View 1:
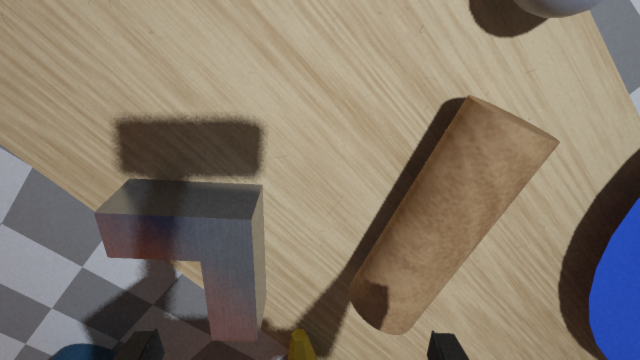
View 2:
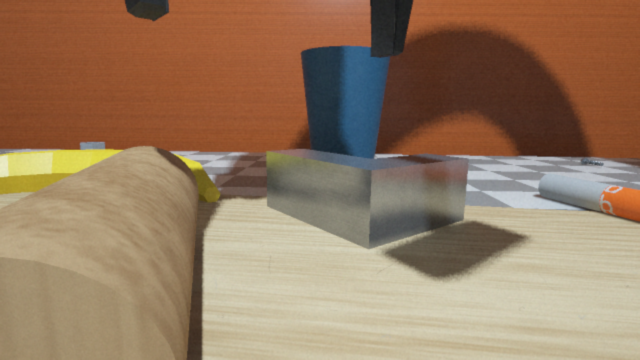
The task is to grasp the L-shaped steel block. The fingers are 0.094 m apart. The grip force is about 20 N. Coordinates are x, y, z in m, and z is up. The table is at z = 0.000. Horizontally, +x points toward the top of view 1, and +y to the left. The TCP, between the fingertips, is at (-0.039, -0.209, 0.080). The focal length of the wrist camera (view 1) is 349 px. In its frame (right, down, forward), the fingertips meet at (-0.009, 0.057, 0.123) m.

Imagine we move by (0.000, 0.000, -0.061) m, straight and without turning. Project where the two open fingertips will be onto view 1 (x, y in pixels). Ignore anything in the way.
(210, 234) and (396, 235)

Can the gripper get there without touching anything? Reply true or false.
false

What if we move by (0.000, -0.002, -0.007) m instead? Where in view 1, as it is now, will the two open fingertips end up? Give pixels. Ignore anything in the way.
(174, 324) and (430, 326)

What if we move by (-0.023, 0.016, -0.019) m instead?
(154, 337) and (372, 338)

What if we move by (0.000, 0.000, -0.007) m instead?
(169, 323) and (423, 325)
